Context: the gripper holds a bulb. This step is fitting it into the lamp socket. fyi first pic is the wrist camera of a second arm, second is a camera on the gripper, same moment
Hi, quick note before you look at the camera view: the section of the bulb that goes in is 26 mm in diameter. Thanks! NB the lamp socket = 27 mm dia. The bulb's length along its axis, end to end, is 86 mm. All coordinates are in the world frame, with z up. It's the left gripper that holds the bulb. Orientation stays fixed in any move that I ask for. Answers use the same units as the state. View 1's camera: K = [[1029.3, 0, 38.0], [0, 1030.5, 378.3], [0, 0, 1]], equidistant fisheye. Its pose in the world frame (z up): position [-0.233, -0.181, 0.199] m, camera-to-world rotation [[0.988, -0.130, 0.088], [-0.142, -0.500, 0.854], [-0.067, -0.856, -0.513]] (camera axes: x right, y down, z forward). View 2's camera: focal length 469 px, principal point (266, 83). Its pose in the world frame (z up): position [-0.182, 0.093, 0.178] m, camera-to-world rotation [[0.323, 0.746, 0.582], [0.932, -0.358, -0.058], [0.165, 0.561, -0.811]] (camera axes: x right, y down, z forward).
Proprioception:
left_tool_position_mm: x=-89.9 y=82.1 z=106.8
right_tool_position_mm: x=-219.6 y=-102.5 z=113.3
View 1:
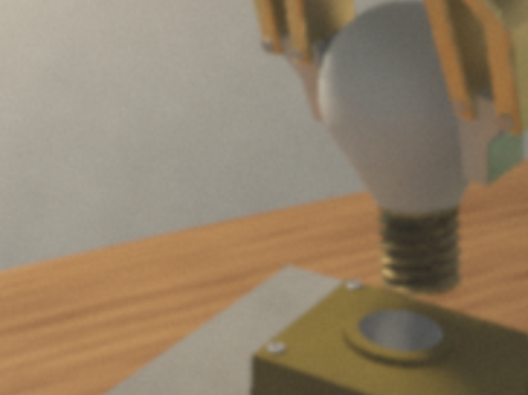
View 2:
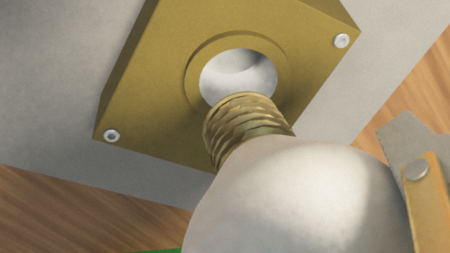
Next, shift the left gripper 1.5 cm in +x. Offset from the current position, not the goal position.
x=15.0 y=0.0 z=0.0
